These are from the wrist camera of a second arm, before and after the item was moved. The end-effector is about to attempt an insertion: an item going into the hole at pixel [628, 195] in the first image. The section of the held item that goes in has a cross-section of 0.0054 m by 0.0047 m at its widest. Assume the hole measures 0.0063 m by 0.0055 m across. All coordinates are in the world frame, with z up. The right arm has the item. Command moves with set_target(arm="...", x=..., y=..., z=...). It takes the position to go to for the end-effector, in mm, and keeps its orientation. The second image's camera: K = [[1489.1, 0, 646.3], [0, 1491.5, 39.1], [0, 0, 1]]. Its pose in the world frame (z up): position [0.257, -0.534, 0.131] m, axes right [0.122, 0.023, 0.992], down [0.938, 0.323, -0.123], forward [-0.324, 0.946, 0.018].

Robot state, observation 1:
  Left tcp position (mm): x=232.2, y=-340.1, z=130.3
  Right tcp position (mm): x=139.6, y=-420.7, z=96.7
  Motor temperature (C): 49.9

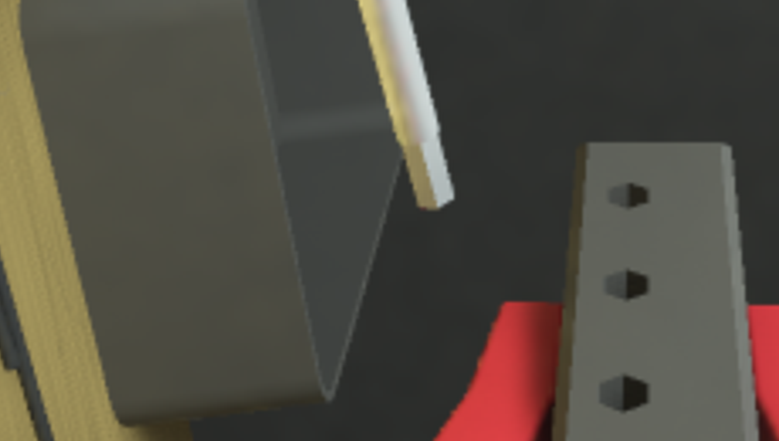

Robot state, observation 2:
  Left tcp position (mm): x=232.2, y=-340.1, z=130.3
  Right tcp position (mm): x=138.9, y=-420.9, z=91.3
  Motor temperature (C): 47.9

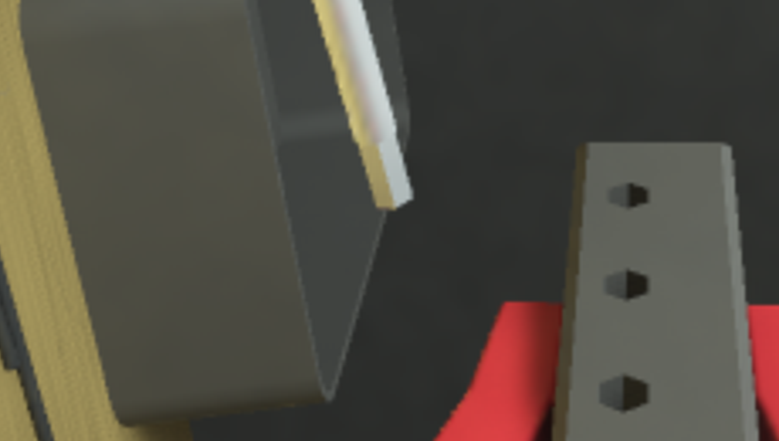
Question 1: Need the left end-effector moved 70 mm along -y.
set_target(arm="left", x=232.2, y=-410.1, z=130.3)

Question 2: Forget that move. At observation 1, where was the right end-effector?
x=139.6, y=-420.7, z=96.7

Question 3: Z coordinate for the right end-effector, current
91.3 mm
